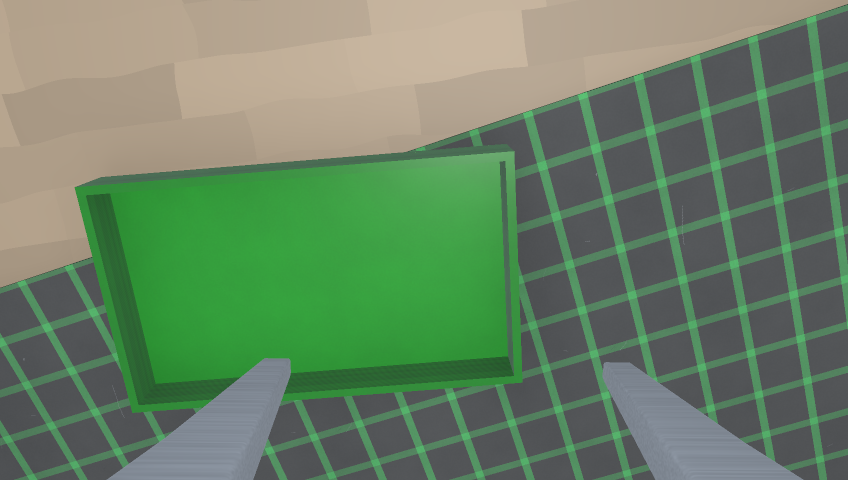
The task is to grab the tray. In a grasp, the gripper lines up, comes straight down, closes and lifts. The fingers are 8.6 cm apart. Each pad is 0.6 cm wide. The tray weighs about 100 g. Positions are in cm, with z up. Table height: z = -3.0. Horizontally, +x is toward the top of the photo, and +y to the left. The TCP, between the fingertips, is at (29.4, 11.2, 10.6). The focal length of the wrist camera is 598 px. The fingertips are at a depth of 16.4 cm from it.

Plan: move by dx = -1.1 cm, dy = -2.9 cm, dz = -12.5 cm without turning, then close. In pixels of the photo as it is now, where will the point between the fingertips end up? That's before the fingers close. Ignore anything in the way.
(493, 259)

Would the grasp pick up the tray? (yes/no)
yes
